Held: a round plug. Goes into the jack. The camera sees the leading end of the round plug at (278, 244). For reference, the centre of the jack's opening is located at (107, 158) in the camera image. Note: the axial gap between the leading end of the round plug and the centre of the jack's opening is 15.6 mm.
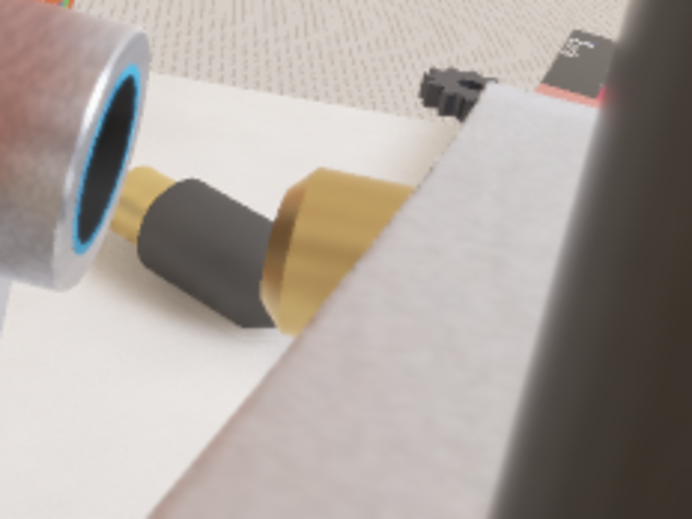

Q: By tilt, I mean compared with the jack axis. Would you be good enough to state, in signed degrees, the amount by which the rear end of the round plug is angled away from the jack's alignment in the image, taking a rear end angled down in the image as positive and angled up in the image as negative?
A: -2°
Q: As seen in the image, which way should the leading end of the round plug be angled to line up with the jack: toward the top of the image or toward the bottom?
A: top
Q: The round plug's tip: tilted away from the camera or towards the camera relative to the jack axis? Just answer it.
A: away
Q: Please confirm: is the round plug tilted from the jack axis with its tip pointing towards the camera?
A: no
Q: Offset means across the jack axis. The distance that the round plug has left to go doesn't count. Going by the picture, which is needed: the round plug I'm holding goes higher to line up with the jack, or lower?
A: higher
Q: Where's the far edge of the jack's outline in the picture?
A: (122, 163)
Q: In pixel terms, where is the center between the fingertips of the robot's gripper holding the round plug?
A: (513, 260)
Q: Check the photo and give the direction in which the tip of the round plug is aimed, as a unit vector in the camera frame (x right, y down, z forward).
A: [-0.98, -0.19, 0.09]
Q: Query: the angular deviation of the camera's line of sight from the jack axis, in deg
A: 79
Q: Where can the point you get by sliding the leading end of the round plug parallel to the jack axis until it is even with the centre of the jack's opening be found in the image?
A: (98, 199)
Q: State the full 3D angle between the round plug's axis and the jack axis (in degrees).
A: 6
